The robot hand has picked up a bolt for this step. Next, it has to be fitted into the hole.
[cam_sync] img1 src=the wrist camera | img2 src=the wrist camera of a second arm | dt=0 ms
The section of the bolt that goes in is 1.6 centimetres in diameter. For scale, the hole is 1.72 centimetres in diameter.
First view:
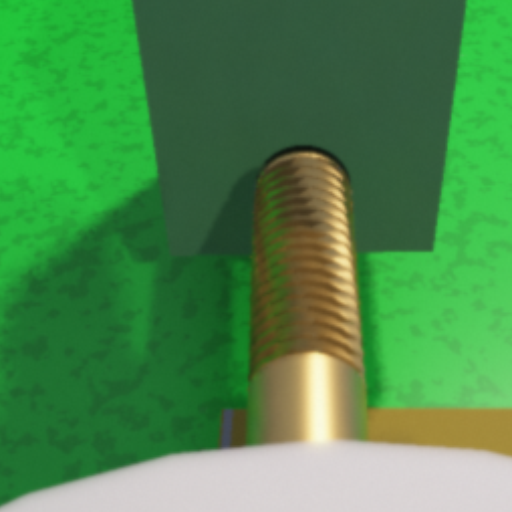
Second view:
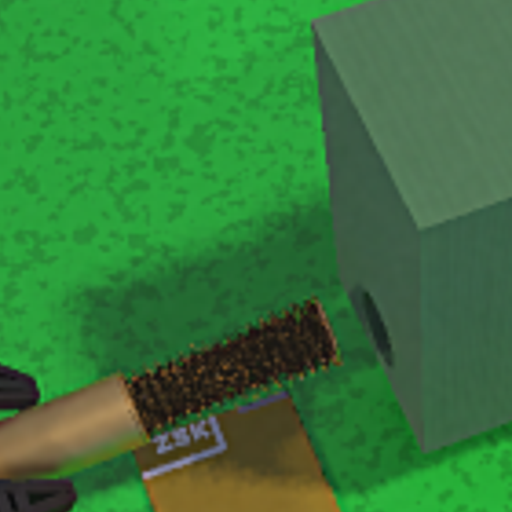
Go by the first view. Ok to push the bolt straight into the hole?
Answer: Not yet. Tilt the bolt's tail end 4° to the near side, pivoting on its tip. Shift the bolt 6.4 mm to the far side. Then slide it straight in.

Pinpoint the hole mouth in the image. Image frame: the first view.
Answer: (302, 189)

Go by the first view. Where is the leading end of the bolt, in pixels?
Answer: (302, 191)

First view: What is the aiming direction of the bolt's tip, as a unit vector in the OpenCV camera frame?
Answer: [-0.01, -0.80, 0.61]

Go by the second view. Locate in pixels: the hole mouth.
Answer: (378, 329)

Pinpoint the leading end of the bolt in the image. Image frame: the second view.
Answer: (329, 329)

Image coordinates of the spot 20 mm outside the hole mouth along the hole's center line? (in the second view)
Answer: (290, 361)

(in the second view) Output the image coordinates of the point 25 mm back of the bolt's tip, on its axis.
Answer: (217, 374)

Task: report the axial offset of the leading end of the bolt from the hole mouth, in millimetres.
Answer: 10.7

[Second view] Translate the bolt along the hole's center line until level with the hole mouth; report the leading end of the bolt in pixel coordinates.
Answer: (376, 311)

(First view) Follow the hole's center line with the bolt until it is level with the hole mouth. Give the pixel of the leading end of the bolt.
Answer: (301, 156)

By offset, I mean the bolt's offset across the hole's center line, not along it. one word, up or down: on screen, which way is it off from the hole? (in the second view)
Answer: up
